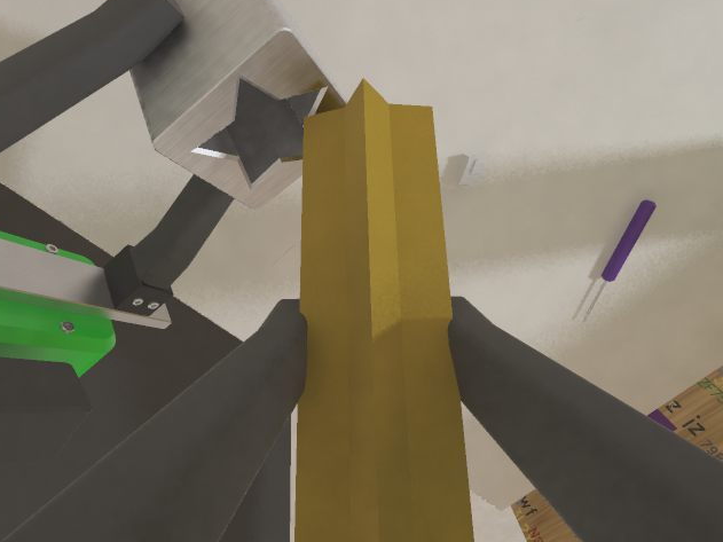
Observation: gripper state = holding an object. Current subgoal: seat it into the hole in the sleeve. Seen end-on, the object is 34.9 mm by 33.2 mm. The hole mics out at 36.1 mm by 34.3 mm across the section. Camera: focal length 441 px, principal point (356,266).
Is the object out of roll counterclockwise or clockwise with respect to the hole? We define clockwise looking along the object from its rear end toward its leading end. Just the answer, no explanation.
clockwise

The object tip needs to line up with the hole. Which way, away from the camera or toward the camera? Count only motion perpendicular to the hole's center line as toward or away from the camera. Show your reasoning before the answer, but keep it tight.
Leading end at (368,125), hole at (268,135)
Gap along the axis ≈ 6.6 mm
Pushed straight in, it lands at (358,110)
Its miss has a component of 26.8 px away from the camera
Scale that way ≈ 2.66 px/mm
Offset = 26.8 / 2.66 = 10.1 mm
So: toward

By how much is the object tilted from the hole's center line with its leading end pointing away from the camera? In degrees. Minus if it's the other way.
-3

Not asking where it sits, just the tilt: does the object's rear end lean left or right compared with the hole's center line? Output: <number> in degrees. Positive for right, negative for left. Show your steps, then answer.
Leading end at (368,125)
50 mm back along its center line: (375,295)
If it were straight, that would be at (461,263)
The difference has a component of 90.8 px left
At about 4.22 px/mm, that's 90.8 / 4.22 = 21.5 mm
Its rear end leans asin(21.5 / 50) = 25° that way, so its leading end points right
So: -25

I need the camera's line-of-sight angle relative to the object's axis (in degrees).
53°

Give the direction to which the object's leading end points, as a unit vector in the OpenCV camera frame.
[-0.02, -0.94, 0.33]

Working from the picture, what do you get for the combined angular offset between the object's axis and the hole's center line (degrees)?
26°
